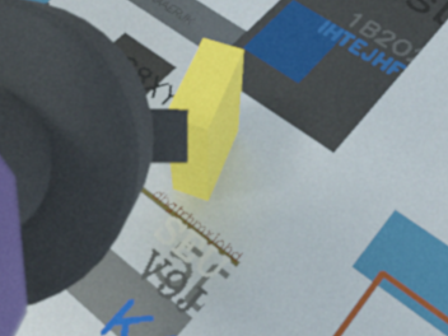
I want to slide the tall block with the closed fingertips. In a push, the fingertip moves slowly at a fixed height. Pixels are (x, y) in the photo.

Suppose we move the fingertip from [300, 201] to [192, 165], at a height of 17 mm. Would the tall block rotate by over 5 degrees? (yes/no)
yes
